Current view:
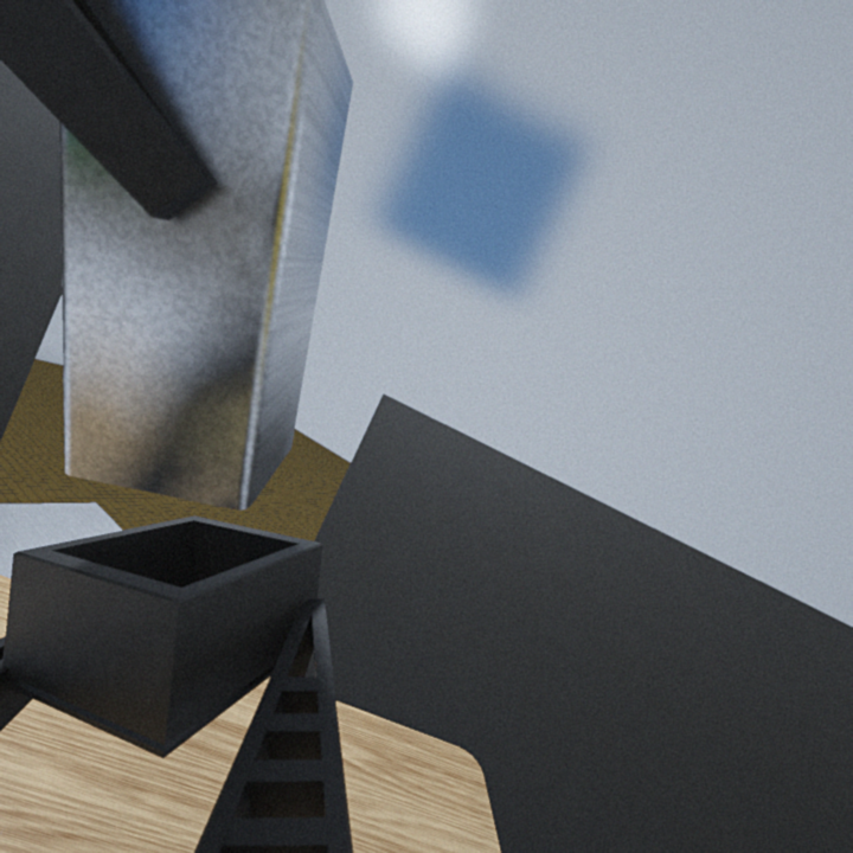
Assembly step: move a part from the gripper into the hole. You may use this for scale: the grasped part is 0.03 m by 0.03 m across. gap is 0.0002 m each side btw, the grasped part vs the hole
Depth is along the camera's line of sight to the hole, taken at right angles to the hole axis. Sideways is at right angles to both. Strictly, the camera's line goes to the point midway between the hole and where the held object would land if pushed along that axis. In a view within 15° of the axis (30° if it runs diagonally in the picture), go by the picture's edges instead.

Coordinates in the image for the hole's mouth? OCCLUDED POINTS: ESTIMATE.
[189, 546]

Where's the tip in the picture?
[197, 456]

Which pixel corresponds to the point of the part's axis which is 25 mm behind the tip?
[208, 331]

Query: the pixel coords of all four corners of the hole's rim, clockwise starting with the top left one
[50, 550], [193, 520], [300, 543], [181, 587]

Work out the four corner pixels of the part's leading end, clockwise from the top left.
[58, 473], [160, 414], [293, 444], [246, 512]

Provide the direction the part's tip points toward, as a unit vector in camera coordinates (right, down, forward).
[-0.26, 0.91, 0.33]

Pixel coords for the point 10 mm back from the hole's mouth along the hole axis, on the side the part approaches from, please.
[194, 496]

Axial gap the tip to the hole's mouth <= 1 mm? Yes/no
no

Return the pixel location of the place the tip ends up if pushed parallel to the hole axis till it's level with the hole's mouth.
[188, 546]

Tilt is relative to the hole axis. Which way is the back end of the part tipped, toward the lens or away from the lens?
Toward the lens

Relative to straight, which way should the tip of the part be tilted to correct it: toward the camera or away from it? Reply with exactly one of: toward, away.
toward

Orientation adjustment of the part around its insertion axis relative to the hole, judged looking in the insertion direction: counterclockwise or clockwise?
clockwise

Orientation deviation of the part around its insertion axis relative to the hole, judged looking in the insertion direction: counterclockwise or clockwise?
counterclockwise

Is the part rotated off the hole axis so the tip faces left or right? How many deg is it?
0°

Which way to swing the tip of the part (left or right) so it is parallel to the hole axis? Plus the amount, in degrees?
0°
